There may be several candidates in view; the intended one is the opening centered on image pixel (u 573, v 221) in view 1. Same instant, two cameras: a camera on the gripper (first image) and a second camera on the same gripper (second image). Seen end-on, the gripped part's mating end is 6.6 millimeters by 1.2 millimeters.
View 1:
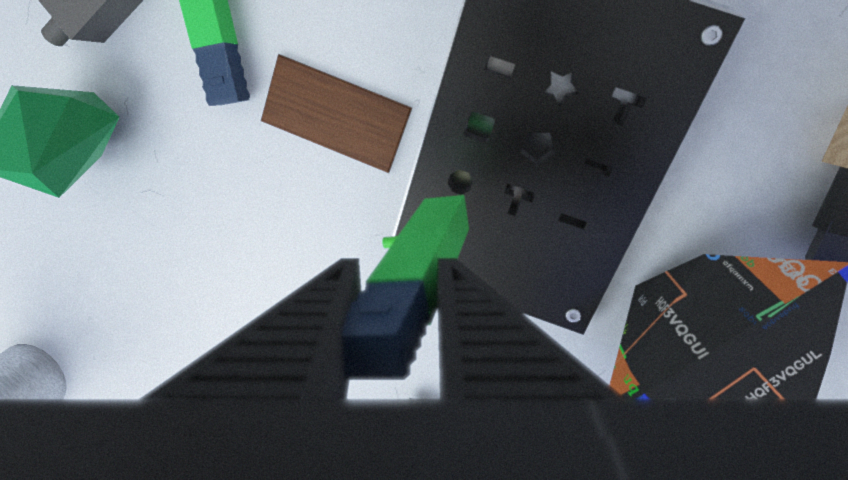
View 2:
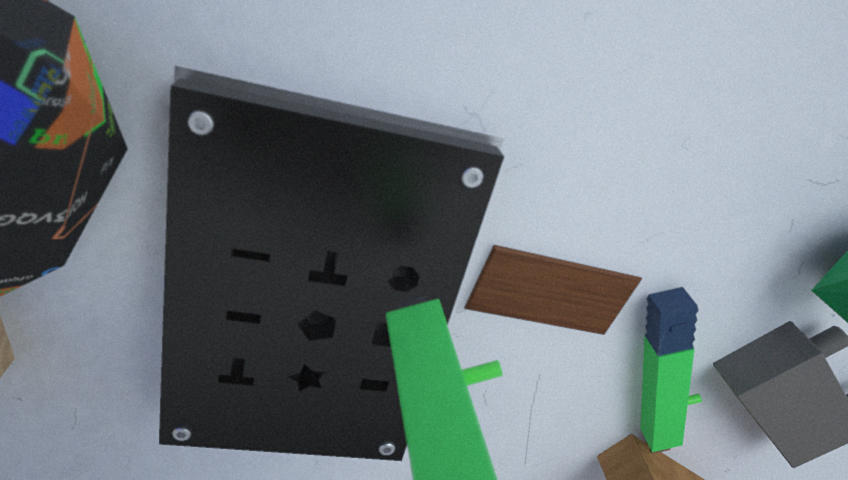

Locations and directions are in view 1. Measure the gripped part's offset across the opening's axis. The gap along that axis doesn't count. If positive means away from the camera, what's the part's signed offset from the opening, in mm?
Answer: -7.0 mm

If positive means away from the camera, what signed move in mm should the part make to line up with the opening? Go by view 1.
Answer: +7.0 mm

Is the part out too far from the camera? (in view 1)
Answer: No

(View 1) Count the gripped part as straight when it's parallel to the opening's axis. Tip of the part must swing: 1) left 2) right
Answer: 1

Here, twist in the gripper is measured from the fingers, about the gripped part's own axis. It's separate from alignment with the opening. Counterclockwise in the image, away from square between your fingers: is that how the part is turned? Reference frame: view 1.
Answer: Yes

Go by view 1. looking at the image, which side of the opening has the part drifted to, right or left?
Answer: left

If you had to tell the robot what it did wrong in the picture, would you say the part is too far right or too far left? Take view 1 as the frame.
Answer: I'd say it's too far left.

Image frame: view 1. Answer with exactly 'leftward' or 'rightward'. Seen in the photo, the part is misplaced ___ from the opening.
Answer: leftward

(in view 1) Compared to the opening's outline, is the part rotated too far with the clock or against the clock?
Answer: against

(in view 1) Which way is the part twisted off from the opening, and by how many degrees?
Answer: Counterclockwise, 26°

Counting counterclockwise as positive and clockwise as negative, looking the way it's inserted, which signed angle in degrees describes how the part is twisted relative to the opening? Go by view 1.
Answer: 26°
